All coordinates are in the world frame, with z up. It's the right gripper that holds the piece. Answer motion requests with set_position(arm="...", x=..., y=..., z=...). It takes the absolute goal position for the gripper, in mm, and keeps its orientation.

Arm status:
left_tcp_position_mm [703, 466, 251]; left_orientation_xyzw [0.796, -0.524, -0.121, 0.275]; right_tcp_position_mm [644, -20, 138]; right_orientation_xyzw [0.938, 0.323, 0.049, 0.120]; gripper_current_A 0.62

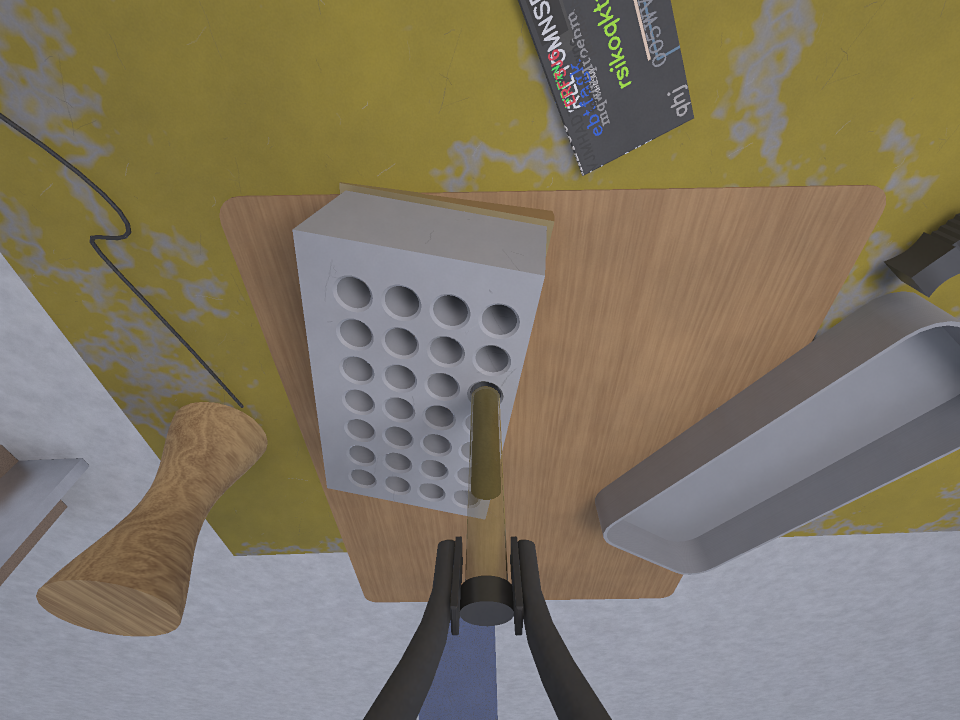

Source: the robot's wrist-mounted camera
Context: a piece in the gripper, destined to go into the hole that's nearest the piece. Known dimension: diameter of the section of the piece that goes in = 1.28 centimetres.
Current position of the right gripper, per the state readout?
[644, -20, 138]
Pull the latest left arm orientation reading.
[0.796, -0.524, -0.121, 0.275]
